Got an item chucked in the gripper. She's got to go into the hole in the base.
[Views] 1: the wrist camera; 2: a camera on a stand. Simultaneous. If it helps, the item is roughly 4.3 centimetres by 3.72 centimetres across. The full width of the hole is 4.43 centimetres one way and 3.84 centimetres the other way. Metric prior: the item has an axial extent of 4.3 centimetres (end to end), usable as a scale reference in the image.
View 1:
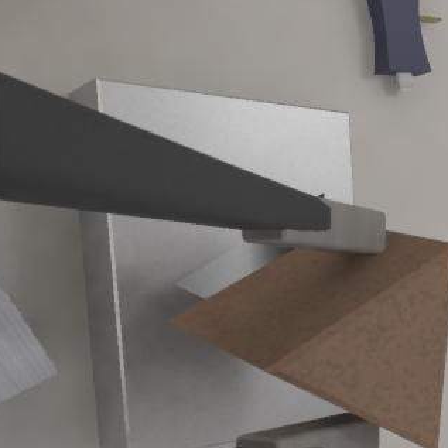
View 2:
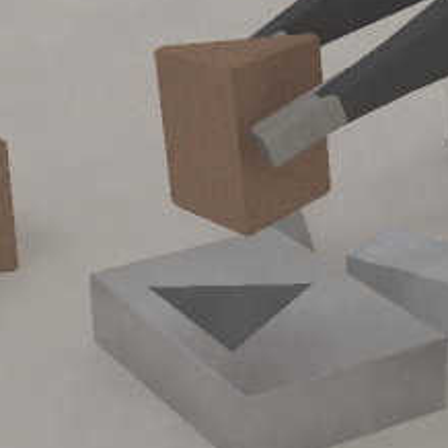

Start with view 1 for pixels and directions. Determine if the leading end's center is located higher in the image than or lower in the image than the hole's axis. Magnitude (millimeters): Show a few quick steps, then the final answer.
Leading end at (284, 314), hole at (282, 278)
Gap along the axis ≈ 21.3 mm
Pushed straight in, it lands at (242, 311)
Its miss has a component of 33.9 px down in the image
Scale that way ≈ 4.03 px/mm
Offset = 33.9 / 4.03 = 8.4 mm
Answer: 8.4 mm lower
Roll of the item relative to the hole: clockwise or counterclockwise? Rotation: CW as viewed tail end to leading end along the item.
clockwise
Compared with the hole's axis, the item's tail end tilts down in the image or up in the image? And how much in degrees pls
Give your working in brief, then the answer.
Leading end at (284, 314)
30 mm back along its center line: (358, 343)
If it were straight, that would be at (357, 320)
The difference has a component of 23.1 px down in the image
At about 5.1 px/mm, that's 23.1 / 5.1 = 4.5 mm
Its tail end leans asin(4.5 / 30) = 9° that way, so its leading end points up in the image
Answer: 9° down
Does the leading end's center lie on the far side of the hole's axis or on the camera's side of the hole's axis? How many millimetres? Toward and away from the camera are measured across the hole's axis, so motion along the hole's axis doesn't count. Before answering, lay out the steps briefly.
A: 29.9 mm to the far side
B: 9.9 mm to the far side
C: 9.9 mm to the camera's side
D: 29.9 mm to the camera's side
View 1: leading end at (284, 314), hole at (282, 278)
View 2: leading end at (250, 212), hole at (230, 306)
Let g be the gap along the axis, d the offset away from view 1's camera, and s the offset downward in view 1
s ≈ 8.4 mm
In view 1 it looks 0.2 mm out along the axis: 0.44 g + 0.89 d - 0.04 s = 0.2
In view 2 it looks 24.3 mm out along the axis: 0.9 g - 0.18 d + 0.4 s = 24.3
Solving: g = 21.3 mm, d = -9.9 mm
Answer: C
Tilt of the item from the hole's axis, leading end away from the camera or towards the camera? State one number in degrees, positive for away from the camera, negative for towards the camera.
-1
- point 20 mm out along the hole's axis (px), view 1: (323, 279)
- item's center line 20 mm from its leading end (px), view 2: (243, 137)
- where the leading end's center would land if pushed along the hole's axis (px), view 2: (251, 286)
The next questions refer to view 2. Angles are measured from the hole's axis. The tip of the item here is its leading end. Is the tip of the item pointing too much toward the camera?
Yes
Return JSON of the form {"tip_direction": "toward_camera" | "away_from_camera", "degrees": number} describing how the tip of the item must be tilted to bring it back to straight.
{"tip_direction": "away_from_camera", "degrees": 7}
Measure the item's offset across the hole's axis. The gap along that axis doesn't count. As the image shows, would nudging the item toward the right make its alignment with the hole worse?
Yes
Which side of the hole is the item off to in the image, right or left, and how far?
Right, 5.6 mm
